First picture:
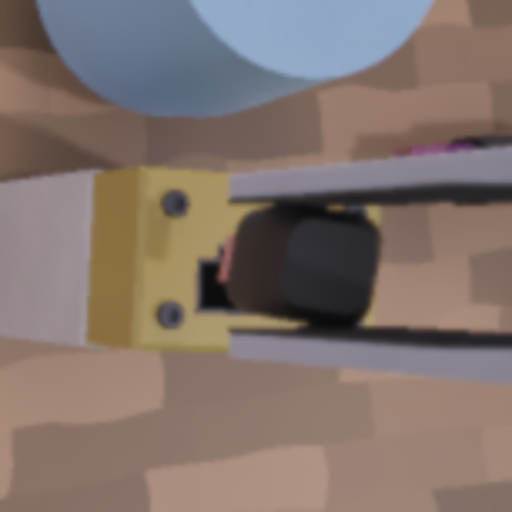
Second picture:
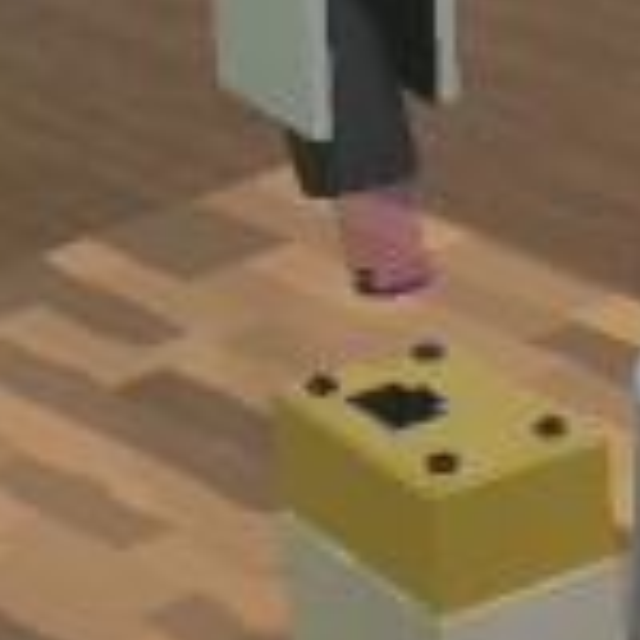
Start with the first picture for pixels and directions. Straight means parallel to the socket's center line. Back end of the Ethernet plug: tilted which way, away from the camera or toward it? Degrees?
Toward the camera, 19°
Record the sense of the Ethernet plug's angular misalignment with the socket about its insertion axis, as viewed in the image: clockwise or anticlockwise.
clockwise
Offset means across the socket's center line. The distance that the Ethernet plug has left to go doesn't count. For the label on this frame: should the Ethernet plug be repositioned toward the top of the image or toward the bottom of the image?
Bottom
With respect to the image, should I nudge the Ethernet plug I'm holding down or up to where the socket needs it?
down
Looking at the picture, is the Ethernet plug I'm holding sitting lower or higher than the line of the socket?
higher
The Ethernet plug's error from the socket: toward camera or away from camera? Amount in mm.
Toward camera, 4.0 mm.
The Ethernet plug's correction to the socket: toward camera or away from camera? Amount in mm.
Away from camera, 4.0 mm.
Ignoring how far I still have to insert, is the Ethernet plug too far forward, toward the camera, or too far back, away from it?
It's too far forward.
